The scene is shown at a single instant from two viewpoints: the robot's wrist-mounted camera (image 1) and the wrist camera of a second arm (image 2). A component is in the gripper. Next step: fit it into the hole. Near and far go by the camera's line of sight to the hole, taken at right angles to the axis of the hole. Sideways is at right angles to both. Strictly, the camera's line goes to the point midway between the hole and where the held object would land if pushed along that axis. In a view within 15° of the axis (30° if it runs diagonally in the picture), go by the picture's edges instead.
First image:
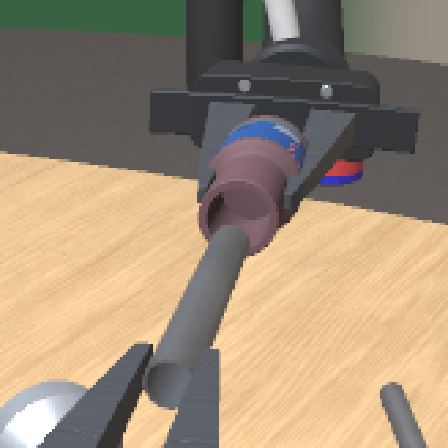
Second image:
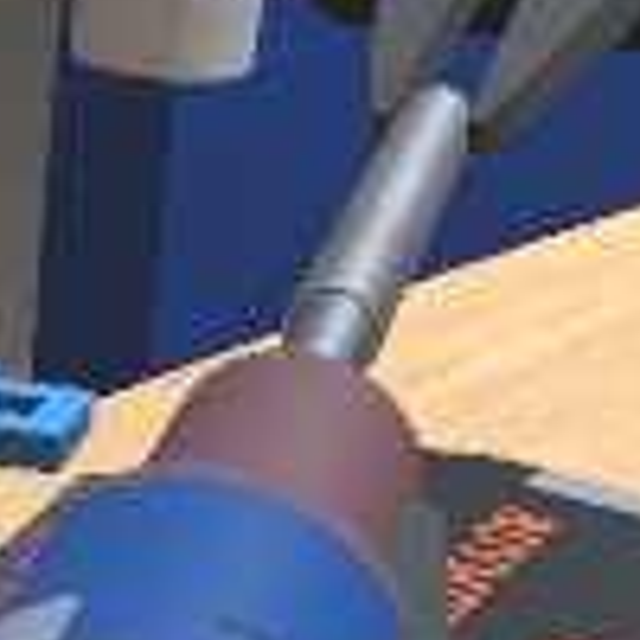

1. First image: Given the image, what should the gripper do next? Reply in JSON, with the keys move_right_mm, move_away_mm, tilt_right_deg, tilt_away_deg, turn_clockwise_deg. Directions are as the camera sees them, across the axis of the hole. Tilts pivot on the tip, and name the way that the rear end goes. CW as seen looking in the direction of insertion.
{"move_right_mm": -0.9, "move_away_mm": 2.6, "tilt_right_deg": 0, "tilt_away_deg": 0, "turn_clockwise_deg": 0}
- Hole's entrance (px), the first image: x=238, y=219
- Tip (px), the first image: x=230, y=243
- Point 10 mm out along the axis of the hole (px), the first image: x=233, y=229
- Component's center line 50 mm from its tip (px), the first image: x=197, y=318
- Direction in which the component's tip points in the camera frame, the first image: [0.02, -0.48, 0.87]
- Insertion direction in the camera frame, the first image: [0.02, -0.48, 0.87]
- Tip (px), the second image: x=331, y=335
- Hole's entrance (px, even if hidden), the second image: x=294, y=473
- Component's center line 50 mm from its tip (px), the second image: x=403, y=189
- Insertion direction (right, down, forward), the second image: [-0.03, 0.48, -0.88]
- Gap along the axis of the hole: 28 mm
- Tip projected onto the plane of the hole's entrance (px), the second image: x=274, y=448
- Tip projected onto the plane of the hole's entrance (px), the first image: x=244, y=212
